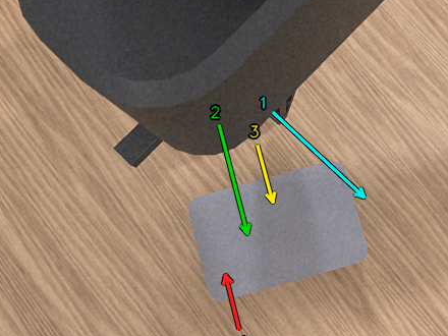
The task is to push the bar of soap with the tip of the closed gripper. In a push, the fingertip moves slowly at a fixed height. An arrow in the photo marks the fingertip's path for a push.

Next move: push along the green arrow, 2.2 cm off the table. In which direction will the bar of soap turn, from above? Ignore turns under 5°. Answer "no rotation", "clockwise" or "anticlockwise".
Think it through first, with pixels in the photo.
The push goes from (219, 125) to (247, 233).
In the photo, it goes mostly down.
The center of mass is at (278, 229).
The push's line passes left of the center of mass.
Pushing down, left of the center of mass, turns it counterclockwise.
Answer: anticlockwise
